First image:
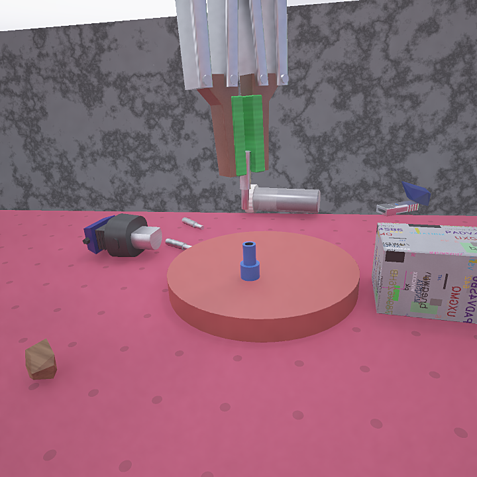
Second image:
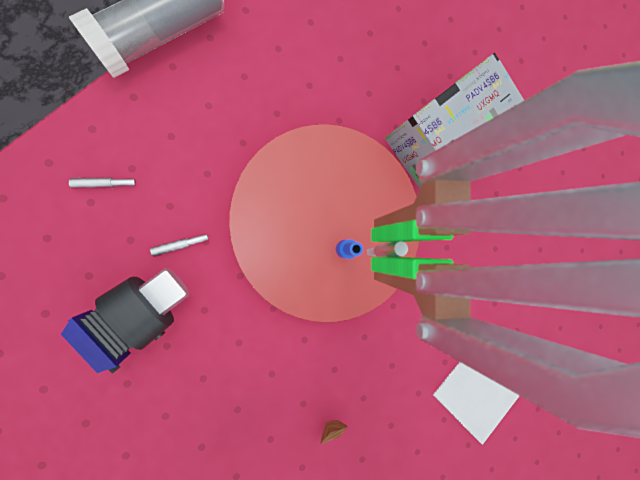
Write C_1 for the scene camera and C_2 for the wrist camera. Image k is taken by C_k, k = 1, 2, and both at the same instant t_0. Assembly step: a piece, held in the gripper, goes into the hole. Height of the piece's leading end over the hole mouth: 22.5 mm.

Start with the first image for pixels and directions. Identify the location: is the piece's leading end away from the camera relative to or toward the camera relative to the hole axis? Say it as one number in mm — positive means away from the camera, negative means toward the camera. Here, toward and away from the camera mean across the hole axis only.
-1
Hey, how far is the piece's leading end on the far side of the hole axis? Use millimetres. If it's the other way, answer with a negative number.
-1
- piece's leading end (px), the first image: (245, 208)
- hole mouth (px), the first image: (249, 243)
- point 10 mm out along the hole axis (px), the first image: (248, 228)
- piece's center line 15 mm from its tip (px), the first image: (245, 183)
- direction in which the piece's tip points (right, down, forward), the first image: [0.00, 0.94, 0.35]
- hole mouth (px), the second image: (356, 249)
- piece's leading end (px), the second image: (370, 252)
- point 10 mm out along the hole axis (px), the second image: (362, 249)
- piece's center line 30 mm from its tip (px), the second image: (398, 249)
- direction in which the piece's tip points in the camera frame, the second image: [-0.23, 0.05, 0.97]
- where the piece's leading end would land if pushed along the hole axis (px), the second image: (355, 251)
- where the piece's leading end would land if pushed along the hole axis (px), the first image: (246, 244)
